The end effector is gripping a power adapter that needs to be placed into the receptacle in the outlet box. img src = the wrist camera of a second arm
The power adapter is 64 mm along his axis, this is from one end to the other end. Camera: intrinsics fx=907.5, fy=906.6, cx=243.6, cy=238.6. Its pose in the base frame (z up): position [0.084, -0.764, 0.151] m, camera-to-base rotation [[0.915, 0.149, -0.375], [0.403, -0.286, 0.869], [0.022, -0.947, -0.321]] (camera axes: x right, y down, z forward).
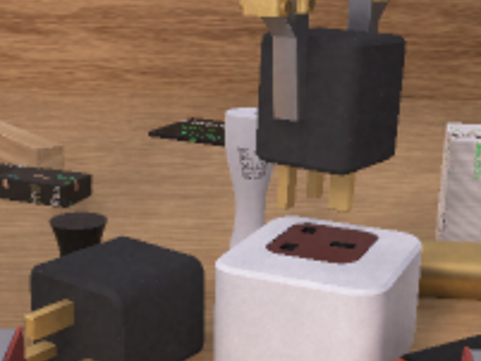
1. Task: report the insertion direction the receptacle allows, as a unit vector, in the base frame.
[0.00, 0.00, -1.00]
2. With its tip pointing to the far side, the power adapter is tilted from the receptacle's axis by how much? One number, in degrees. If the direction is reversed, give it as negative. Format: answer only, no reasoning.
-2
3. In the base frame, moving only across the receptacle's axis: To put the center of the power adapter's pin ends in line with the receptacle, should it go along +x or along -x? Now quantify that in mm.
+x, 3 mm
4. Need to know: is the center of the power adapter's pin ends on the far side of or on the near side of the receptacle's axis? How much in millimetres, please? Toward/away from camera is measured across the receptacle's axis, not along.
Hard to tell from this view: somewhere between 0 mm and 12 mm to the far side. A closer look or another angle would help.
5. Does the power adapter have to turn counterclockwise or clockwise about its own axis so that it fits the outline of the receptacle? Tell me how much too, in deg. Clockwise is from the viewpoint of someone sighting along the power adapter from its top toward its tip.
Counterclockwise, 9°
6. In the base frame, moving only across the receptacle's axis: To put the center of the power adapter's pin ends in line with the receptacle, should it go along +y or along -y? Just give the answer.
-y
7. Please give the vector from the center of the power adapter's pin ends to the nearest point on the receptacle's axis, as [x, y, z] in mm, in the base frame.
[2.9, -5.4, 0.0]
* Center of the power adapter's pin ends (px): x=322, y=206
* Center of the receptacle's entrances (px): x=323, y=241
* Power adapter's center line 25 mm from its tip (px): x=327, y=141
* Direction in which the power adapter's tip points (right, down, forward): [-0.05, 0.95, 0.29]
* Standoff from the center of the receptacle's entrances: 12 mm
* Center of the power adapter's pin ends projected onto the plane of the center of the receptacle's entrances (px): x=320, y=236
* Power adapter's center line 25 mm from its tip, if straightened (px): x=325, y=141
